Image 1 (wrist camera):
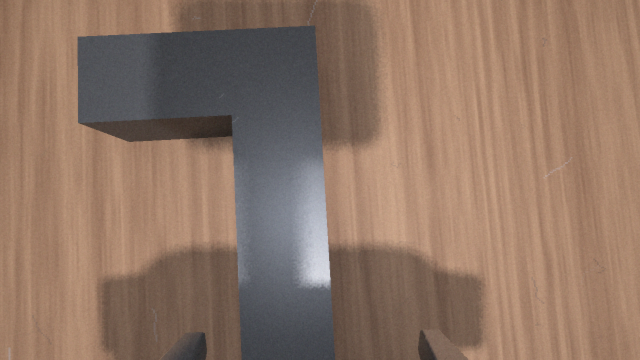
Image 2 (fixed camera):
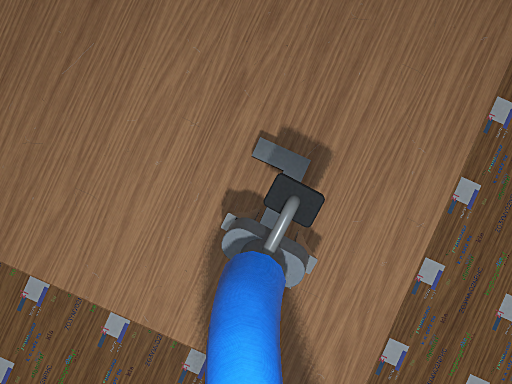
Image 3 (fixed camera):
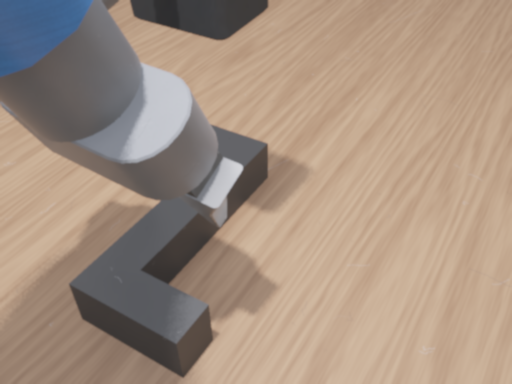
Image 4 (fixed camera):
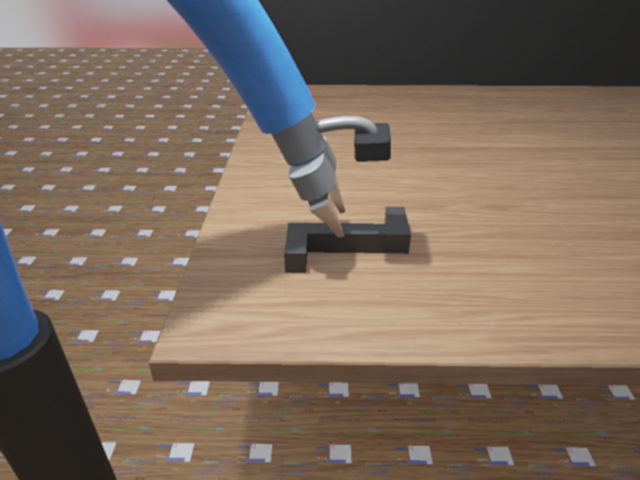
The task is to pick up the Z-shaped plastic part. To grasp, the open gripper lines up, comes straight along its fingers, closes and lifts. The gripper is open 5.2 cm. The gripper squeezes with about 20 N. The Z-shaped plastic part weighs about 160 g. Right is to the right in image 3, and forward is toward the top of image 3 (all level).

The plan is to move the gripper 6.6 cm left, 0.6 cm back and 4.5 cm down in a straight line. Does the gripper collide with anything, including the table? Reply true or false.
true
